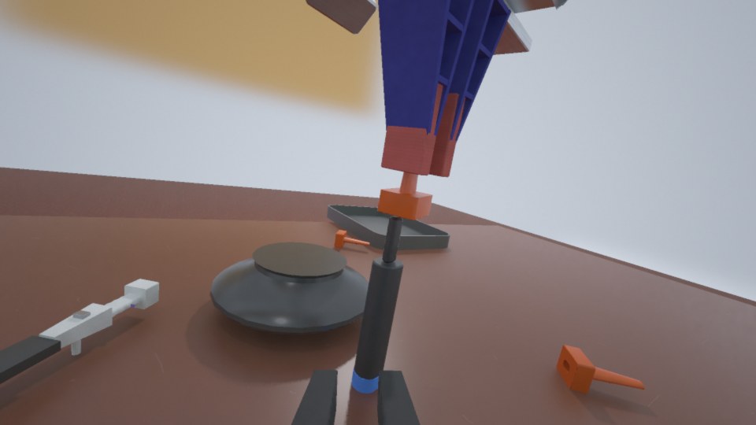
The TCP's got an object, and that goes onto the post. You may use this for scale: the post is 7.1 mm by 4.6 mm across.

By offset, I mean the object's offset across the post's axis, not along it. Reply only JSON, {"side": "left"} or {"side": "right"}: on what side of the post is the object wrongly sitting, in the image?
{"side": "right"}
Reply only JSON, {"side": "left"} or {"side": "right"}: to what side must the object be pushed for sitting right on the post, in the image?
{"side": "left"}
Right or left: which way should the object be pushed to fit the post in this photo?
It should be pushed to the left.
